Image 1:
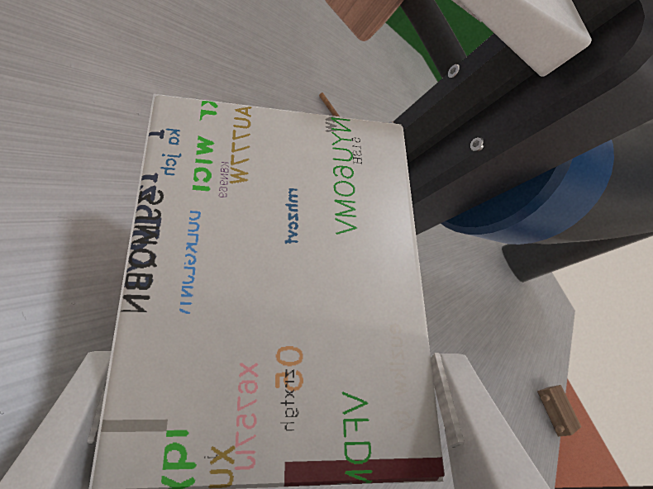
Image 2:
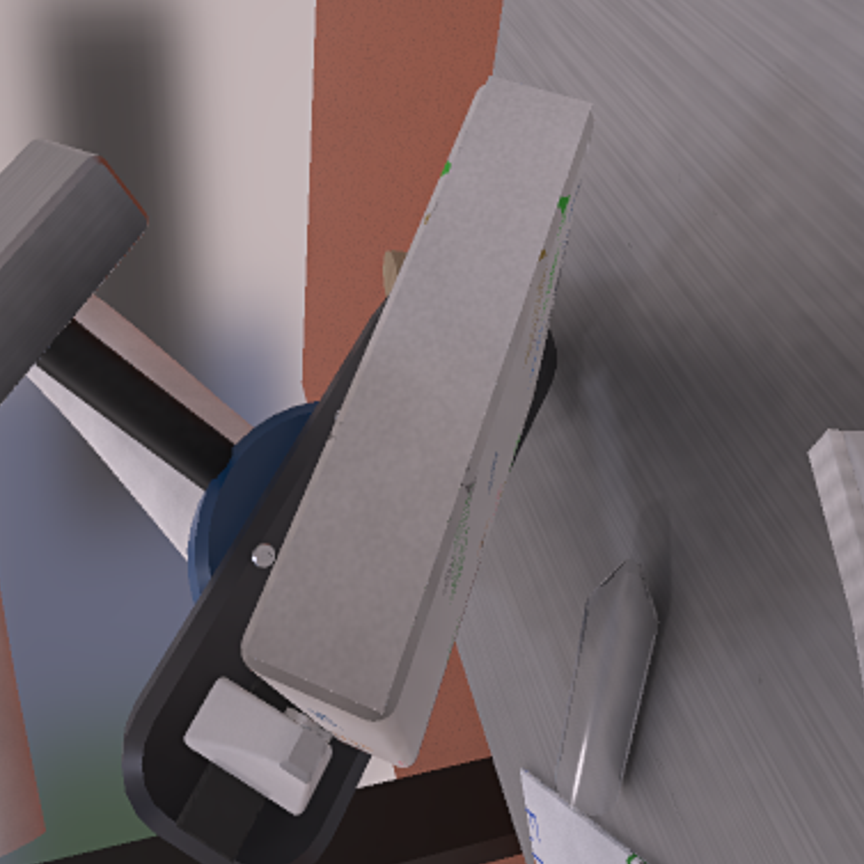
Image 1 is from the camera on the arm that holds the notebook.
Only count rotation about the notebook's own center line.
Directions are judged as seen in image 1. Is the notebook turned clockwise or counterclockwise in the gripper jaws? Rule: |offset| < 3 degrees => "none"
clockwise
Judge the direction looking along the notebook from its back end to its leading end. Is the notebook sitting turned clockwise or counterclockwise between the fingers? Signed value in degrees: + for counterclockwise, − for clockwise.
-8
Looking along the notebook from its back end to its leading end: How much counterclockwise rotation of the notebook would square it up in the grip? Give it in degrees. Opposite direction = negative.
+8
